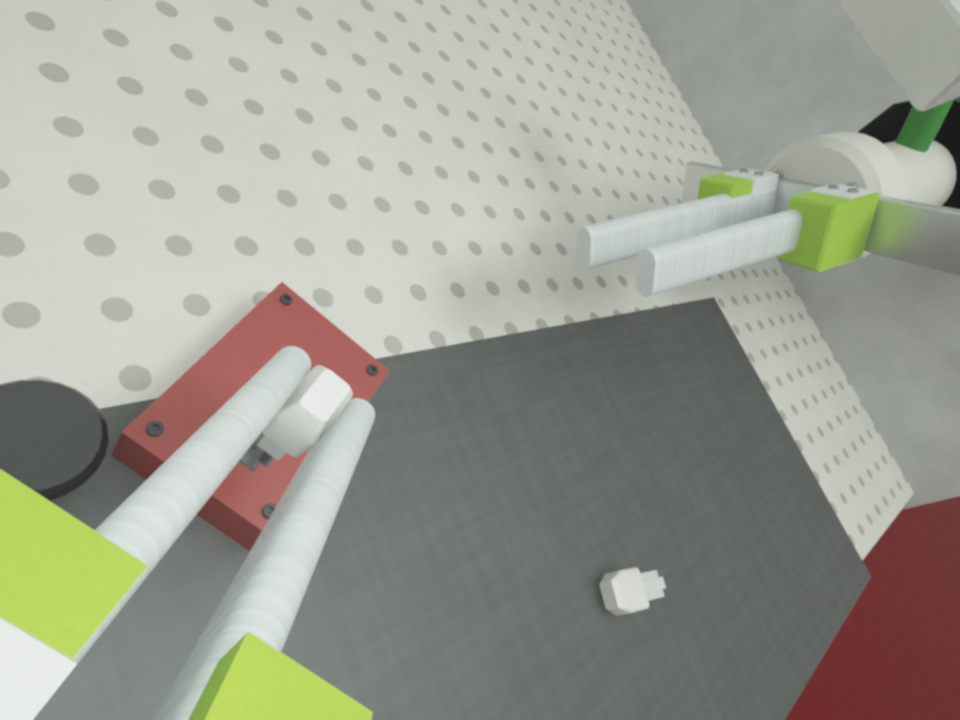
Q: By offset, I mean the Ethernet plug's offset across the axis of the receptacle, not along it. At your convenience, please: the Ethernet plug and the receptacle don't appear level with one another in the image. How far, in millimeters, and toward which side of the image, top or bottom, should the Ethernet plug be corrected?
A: Toward the top, 5.9 mm

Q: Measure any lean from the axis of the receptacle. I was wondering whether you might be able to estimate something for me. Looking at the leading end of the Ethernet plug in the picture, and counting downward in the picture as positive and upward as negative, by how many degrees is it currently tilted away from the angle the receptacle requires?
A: -4°

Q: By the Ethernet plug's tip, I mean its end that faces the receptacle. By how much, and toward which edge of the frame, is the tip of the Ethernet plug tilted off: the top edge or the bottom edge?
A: 4° toward the top edge

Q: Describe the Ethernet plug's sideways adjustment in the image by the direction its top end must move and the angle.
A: Right, 2°

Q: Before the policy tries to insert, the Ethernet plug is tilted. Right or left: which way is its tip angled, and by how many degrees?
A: Right, 2 degrees

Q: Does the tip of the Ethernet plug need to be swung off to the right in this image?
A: No.
